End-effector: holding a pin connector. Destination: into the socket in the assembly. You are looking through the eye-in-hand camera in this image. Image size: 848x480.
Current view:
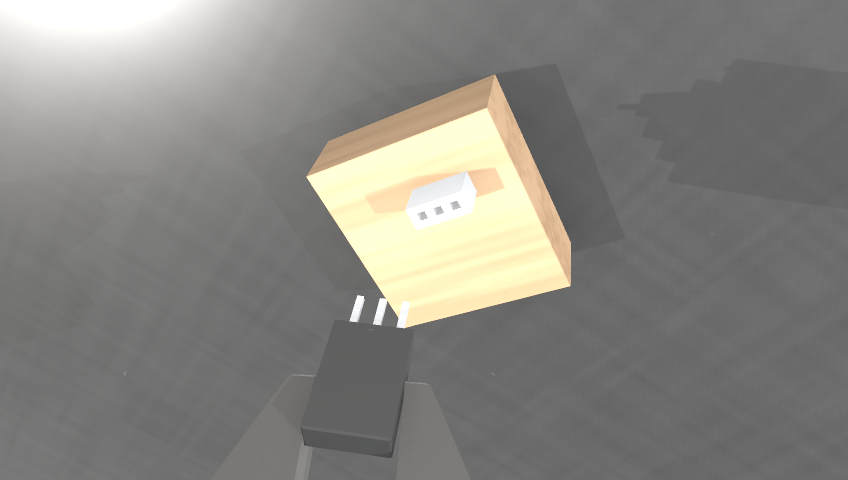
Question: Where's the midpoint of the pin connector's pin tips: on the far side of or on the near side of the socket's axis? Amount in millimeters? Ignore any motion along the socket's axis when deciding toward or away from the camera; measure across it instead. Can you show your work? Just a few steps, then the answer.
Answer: Tip at (383, 300), socket at (438, 211)
Gap along the axis ≈ 30.2 mm
Pushed straight in, it lands at (419, 195)
Its miss has a component of 9.7 px to the near side
Scale that way ≈ 4.35 px/mm
Offset = 9.7 / 4.35 = 2.2 mm
So: 2.2 mm to the near side
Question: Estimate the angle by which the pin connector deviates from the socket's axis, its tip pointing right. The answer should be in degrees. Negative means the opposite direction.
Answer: -3
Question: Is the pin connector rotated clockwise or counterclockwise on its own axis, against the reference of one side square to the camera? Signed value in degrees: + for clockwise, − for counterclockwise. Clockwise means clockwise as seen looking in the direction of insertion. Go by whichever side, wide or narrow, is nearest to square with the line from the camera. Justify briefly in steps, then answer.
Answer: Across its tip, its midline runs from (357, 297) to (409, 304)
Square to the camera, that would run from (357, 294) to (408, 307)
So it's rolled about 11° counterclockwise
So: -11
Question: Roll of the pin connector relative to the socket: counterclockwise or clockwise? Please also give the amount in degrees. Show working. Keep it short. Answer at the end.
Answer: Across its tip, its midline runs from (357, 297) to (409, 304)
Matched to the socket, that would run from (361, 306) to (406, 294)
So it's rolled about 29° clockwise
So: 29° clockwise
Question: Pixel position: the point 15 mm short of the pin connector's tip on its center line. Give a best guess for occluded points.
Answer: (362, 380)
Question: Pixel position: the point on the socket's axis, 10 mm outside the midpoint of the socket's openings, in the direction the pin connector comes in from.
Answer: (429, 242)
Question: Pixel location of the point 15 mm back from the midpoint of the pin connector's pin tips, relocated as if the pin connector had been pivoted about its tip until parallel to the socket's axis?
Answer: (358, 374)
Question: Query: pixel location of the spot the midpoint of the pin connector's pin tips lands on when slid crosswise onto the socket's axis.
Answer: (406, 319)
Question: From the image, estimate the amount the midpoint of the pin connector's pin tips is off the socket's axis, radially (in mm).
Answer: 4.8
